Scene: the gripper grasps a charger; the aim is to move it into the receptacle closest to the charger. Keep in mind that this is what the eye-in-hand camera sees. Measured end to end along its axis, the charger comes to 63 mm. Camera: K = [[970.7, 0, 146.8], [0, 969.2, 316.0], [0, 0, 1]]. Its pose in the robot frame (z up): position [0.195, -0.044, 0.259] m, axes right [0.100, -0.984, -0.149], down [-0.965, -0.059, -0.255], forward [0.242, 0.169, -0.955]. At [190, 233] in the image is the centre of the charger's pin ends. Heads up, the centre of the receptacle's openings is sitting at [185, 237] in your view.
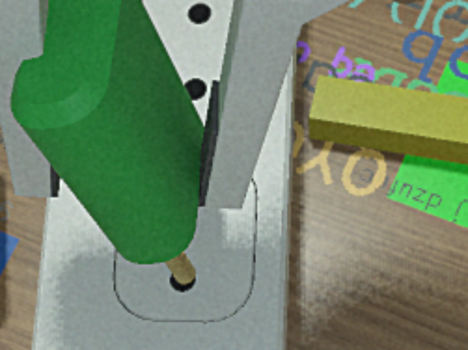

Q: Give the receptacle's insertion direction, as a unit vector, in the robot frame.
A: [0.00, 0.00, -1.00]
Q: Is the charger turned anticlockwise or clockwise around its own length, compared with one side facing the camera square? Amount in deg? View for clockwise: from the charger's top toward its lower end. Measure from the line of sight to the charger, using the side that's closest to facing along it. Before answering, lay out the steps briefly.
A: Across its lower end, its midline runs from [181, 234] to [200, 232]
Square to the camera, that would run from [182, 238] to [199, 228]
So it's rolled about 32° clockwise
=> clockwise, 32°
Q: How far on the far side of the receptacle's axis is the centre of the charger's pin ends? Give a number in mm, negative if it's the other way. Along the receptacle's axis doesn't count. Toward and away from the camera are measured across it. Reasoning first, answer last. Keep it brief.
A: Lower end at [190, 233], receptacle at [185, 237]
Gap along the axis ≈ 9.8 mm
Pushed straight in, it lands at [195, 248]
Its miss has a component of 14.5 px nearer to the camera
Scale that way ≈ 4.41 px/mm
Offset = 14.5 / 4.41 = 3.3 mm
=> -3.3
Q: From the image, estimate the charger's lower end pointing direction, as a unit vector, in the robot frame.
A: [-0.16, -0.22, -0.96]
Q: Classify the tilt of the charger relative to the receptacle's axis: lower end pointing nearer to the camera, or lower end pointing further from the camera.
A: nearer
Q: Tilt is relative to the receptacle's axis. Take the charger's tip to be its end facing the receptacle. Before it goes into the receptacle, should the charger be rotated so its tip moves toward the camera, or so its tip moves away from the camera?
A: It should be rotated so its tip moves away from the camera.
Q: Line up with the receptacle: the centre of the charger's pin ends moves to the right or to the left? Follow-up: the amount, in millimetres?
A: left, 1.3 mm
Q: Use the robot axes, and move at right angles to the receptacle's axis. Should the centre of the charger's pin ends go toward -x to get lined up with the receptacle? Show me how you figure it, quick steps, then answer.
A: Move to the right ≈ -1.3 mm, along [0.38, -0.93, 0.00]
Move further from the camera ≈ 3.3 mm, along [0.93, 0.38, 0.00]
x: -1.3 × 0.38 + 3.3 × 0.93 = 2.6 mm
=> no
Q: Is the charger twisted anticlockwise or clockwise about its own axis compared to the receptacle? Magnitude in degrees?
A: 0°
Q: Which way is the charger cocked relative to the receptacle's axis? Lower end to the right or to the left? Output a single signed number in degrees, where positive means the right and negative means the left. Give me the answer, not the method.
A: 8
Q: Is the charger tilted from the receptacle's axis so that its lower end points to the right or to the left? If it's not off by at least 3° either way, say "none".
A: right
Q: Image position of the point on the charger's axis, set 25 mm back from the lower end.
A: [149, 166]
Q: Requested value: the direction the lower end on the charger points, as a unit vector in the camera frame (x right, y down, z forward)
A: [0.34, 0.42, 0.84]
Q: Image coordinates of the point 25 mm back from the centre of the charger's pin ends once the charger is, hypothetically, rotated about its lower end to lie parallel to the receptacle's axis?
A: [175, 186]
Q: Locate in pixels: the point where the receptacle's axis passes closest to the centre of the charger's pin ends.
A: [179, 221]
